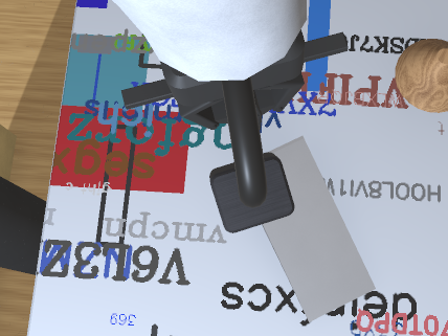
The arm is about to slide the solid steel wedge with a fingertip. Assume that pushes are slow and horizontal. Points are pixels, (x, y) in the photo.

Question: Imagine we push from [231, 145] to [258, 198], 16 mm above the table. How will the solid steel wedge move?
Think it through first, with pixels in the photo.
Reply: In the photo, it goes mostly down.
The center of mass is at [296, 210].
The push's line passes left of the center of mass.
Pushing down, left of the center of mass, turns it counterclockwise.
Answer: It slides, and turns counterclockwise by about 15° (seen from above).
